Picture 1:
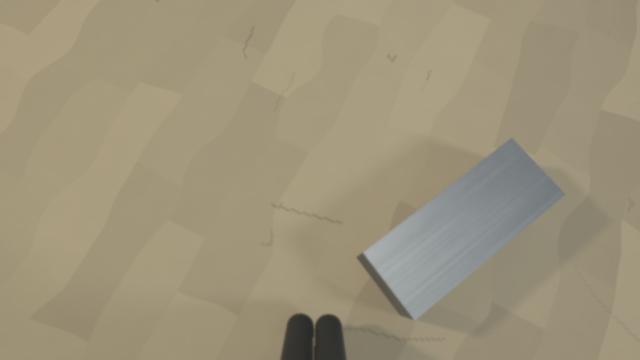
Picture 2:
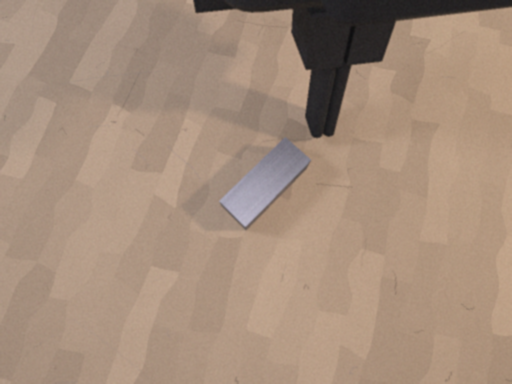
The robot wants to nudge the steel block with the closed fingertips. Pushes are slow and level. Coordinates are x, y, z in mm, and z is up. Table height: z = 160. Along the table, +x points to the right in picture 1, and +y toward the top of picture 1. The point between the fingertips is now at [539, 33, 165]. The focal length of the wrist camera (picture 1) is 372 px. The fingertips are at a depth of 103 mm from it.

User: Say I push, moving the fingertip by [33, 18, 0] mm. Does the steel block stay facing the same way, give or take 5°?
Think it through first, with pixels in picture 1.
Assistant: The push goes from [313, 353] to [428, 285].
In picture 1, it goes mostly right.
The center of mass is at [455, 227]. Projected to the push's height, it's at [450, 229].
The push's line passes below the center of mass.
Pushing right, below the center of mass, turns it counterclockwise.
Answer: No.

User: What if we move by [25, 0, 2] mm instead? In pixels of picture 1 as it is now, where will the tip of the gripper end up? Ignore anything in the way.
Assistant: [406, 354]
